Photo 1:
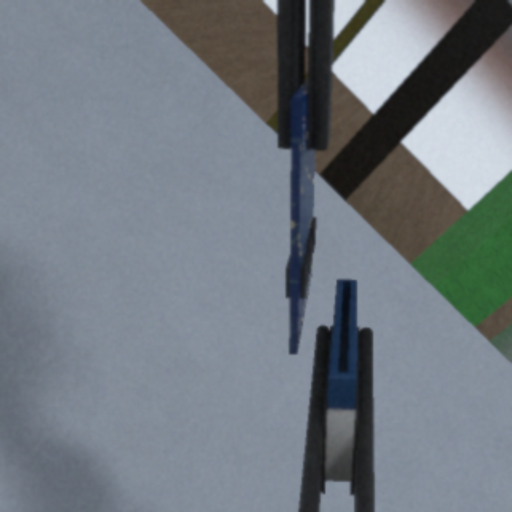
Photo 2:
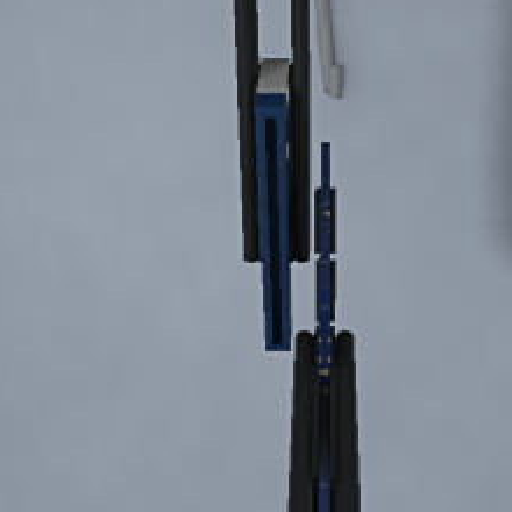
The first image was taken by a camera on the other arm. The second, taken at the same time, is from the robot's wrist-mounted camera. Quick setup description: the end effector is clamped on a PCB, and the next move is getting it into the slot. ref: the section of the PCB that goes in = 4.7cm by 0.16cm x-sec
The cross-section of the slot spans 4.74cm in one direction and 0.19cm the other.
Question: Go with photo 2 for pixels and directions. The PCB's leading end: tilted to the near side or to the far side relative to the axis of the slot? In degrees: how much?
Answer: Near side, 1°
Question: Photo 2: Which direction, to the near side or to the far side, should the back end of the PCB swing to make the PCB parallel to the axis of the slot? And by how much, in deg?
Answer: Near side, 1°
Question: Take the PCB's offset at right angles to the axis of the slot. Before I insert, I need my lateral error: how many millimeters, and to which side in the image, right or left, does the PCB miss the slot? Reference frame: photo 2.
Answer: 9.6 mm, right
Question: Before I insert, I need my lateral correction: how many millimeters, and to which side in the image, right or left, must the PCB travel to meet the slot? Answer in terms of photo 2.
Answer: 9.6 mm, left
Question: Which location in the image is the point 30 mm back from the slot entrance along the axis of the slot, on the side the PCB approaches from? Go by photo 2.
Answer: (267, 332)
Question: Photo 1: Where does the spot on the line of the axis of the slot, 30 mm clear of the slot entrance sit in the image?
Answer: (351, 178)
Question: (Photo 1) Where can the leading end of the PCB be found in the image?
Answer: (302, 308)
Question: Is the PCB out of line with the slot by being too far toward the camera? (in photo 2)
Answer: No
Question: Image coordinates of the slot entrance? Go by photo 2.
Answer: (274, 240)
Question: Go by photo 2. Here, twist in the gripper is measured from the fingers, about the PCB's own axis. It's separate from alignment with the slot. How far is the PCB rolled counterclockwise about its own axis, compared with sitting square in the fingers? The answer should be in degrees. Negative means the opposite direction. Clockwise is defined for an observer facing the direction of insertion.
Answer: 0
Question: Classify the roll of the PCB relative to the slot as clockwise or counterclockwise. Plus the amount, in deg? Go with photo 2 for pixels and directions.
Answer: 0°
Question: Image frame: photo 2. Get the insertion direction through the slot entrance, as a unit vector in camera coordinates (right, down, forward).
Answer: [0.00, -0.62, 0.78]
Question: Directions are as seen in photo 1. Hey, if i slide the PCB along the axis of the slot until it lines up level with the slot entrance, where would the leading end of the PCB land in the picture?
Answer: (302, 311)
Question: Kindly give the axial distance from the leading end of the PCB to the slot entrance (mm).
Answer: 0.7 mm
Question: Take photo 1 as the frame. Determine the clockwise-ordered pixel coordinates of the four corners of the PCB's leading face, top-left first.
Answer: (305, 274), (312, 274), (297, 354), (289, 353)
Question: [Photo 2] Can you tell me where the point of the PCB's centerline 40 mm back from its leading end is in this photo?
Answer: (324, 395)
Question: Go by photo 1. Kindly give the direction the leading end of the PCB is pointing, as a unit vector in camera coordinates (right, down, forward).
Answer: [-0.05, 0.89, 0.45]
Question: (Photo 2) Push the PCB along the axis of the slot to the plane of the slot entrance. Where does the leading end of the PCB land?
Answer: (325, 257)
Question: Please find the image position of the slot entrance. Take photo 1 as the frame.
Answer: (345, 320)
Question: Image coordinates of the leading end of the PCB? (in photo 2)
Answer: (325, 259)
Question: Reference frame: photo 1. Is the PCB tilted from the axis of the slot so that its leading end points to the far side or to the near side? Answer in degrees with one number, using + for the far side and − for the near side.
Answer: -1
